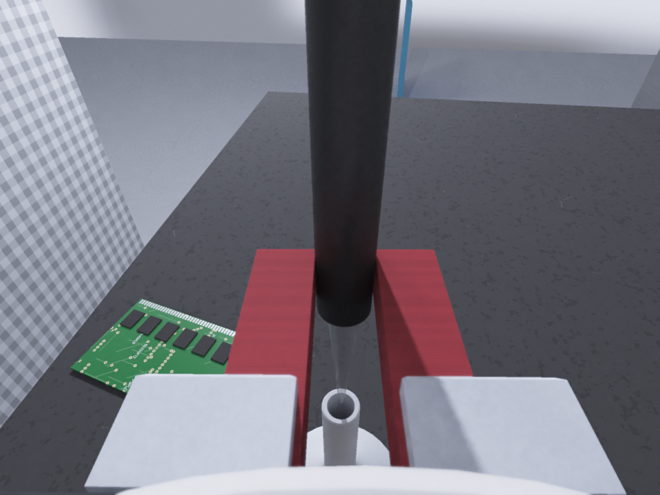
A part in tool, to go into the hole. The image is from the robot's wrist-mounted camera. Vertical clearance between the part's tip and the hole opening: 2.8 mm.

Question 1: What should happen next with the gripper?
It's lined up and straight, so slide it straight in.
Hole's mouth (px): [340, 405]
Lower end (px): [341, 401]
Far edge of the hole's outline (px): [341, 392]
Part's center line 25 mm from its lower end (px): [342, 351]
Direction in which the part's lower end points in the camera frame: [0.01, 0.76, 0.65]
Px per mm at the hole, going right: 3.3
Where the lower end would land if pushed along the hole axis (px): [341, 405]
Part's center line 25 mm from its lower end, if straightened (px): [342, 351]
